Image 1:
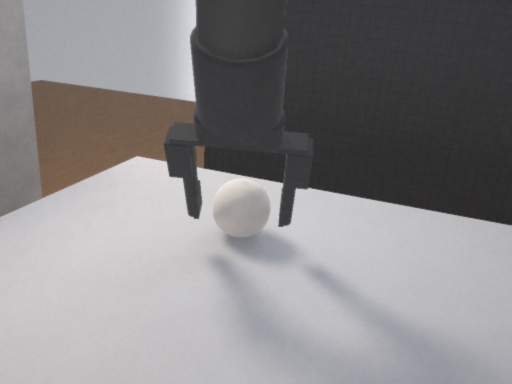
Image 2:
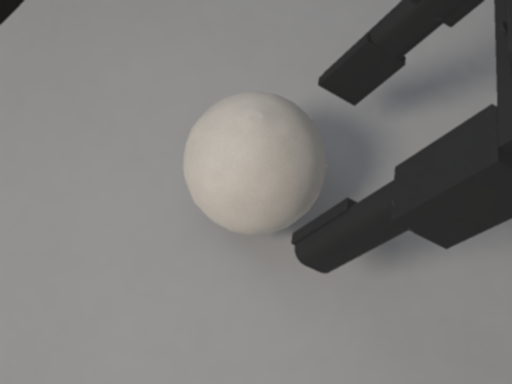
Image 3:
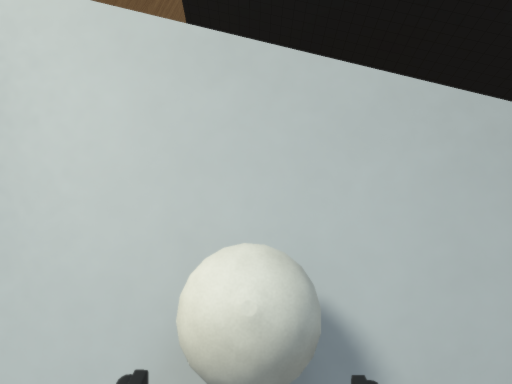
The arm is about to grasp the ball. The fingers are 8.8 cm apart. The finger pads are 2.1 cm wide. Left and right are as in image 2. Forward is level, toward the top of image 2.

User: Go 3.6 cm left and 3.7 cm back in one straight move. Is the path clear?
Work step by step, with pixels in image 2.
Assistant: Path of the gripper's tip: (326, 164) to (250, 229)
Height above the table: 4.1 cm to 4.1 cm
After 1.9 cm, a finger hits the ball at (293, 106).
Answer: No
